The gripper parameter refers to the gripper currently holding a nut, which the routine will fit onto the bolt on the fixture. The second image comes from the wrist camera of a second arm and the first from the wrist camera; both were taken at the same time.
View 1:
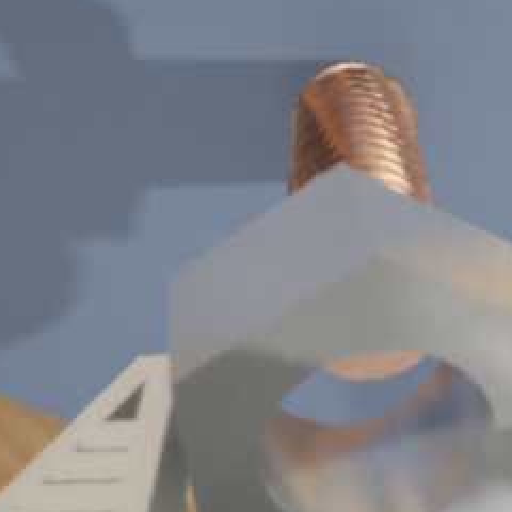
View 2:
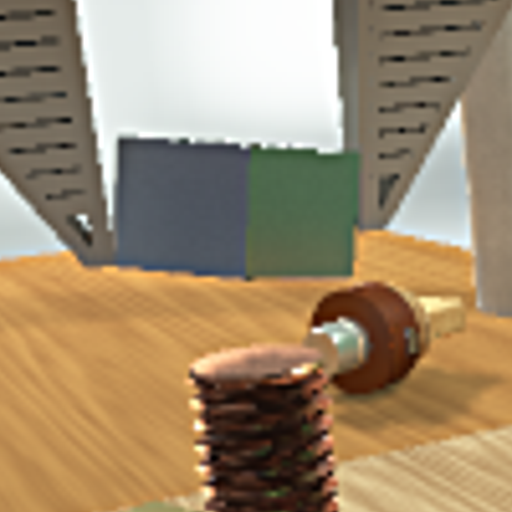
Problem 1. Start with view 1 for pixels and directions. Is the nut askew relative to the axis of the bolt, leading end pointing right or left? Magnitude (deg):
Left, 8°

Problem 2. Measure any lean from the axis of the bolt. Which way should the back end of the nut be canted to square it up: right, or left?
It should be canted left.

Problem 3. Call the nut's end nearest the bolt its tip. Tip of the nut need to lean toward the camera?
Yes

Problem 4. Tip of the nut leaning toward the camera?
No

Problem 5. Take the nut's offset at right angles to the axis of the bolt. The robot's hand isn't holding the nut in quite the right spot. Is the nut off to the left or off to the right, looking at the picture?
It's off to the left.

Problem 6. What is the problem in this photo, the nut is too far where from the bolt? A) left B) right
A

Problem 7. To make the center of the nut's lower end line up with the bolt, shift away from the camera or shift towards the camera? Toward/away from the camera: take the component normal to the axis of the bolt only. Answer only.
Away
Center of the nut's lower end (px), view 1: (347, 342)
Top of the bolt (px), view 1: (363, 317)
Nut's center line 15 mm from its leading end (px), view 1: (375, 436)
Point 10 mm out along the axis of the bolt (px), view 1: (366, 371)
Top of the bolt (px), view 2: (257, 360)
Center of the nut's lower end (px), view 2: (229, 266)
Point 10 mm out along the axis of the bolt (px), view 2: (249, 290)
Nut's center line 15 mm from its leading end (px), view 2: (233, 157)
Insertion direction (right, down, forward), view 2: [0.06, 0.95, 0.30]
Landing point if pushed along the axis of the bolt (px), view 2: (239, 353)
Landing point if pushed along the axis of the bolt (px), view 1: (345, 273)
